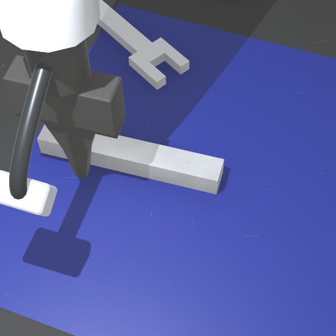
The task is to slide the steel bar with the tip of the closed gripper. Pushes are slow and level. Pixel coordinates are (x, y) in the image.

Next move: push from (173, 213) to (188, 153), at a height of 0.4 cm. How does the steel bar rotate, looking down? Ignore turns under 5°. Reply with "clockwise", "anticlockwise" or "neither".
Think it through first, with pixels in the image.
In the image, it goes mostly up.
The center of mass is at (130, 155). Projected to the push's height, it's at (130, 160).
The push's line passes right of the center of mass.
Pushing up, right of the center of mass, turns it counterclockwise.
Answer: anticlockwise
